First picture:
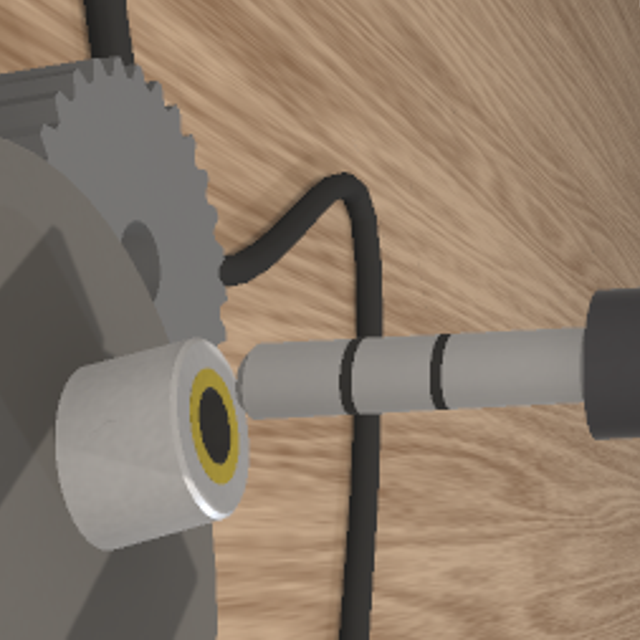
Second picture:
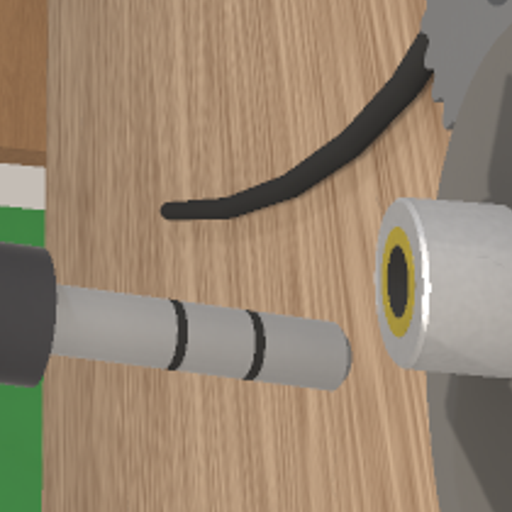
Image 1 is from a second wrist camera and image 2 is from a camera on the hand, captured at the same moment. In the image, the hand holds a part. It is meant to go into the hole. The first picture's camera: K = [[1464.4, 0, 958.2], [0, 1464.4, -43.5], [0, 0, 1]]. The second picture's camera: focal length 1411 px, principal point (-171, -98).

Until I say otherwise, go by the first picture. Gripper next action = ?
Tilt the part's back end 12 degrees toward the top of the picture and 4 degrees further from the camera, pivoting on its tip. Shift the part 0.30 cm toward the bottom of the picture and 0.70 cm further from the camera. Then slide it straight in.
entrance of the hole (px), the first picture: (214, 425)
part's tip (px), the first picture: (247, 381)
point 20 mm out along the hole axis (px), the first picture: (440, 364)
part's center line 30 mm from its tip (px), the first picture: (598, 363)
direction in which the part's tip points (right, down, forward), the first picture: [-1.00, 0.04, -0.04]
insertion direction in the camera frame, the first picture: [-0.96, 0.23, -0.15]
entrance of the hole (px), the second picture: (397, 281)
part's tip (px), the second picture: (340, 357)
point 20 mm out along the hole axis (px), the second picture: (187, 263)
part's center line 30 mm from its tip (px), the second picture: (35, 316)
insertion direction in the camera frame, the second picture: [0.99, 0.06, -0.10]
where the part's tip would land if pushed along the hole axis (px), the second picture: (403, 362)
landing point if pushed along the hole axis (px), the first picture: (177, 400)
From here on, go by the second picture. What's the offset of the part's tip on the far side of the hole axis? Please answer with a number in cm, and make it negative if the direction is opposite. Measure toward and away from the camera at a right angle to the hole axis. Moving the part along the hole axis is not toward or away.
-0.11
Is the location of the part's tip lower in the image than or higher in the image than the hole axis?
lower
